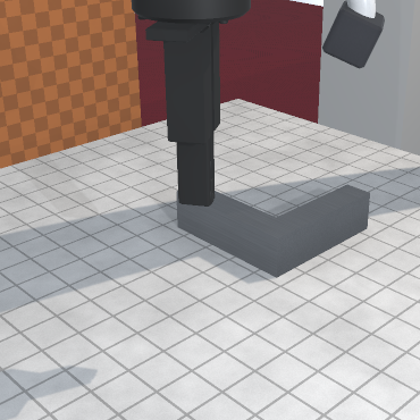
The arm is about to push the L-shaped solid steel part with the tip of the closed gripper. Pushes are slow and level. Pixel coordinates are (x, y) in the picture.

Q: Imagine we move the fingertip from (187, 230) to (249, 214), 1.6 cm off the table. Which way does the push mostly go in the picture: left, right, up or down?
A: right

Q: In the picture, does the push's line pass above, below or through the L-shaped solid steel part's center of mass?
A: Above it

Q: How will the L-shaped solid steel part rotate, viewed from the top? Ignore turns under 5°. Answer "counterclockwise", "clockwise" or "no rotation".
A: clockwise
